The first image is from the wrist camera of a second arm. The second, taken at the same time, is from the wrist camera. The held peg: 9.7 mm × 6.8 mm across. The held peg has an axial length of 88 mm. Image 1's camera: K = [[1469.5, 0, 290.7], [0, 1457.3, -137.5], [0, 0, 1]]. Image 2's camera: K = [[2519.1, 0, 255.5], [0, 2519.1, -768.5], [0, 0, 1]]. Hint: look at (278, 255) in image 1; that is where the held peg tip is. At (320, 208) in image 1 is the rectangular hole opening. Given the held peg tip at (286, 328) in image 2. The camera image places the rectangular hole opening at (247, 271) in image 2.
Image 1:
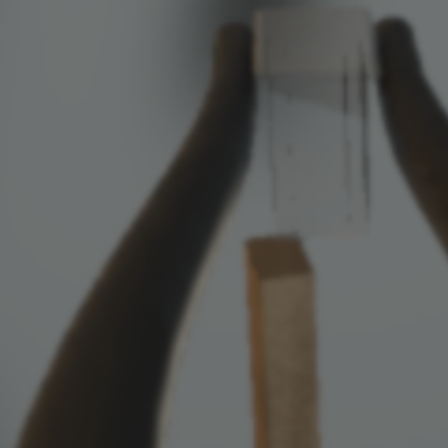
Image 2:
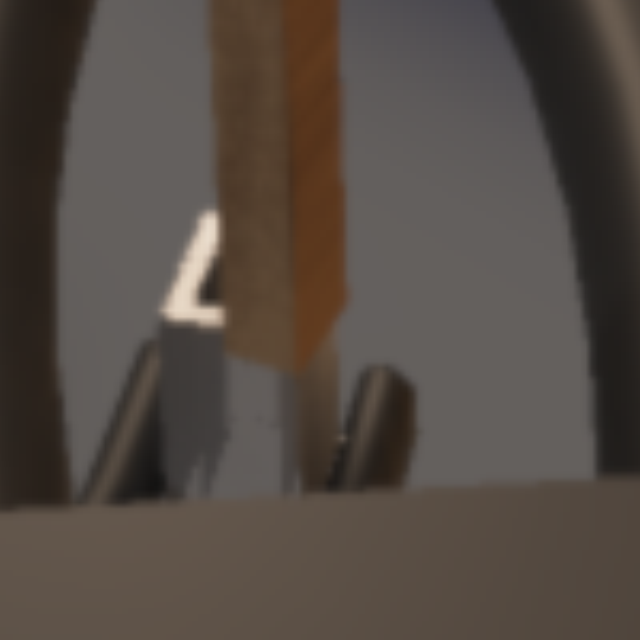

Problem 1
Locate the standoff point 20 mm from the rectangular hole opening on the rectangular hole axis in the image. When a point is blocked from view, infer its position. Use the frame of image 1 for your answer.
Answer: (324, 343)

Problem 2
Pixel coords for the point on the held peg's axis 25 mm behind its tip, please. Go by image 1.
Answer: (285, 427)

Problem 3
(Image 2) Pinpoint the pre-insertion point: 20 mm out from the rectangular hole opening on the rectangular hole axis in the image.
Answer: (238, 60)

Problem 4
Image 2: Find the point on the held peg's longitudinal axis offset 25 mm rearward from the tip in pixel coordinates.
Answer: (275, 52)

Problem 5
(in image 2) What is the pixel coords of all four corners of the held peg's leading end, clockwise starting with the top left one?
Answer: (274, 280), (350, 302), (299, 378), (221, 354)

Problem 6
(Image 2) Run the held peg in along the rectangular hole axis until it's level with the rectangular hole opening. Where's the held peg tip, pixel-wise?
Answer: (287, 344)

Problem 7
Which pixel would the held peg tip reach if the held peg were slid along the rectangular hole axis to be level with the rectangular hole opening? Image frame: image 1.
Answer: (278, 244)

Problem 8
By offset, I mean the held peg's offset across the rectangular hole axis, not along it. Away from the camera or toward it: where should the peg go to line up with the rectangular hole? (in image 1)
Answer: Away from it

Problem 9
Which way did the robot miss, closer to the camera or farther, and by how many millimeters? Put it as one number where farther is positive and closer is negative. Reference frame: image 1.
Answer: -8.1 mm

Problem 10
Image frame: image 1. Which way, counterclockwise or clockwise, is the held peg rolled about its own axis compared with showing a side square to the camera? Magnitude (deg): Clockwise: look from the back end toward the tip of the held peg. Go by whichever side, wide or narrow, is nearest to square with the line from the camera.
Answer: clockwise, 11.1 degrees
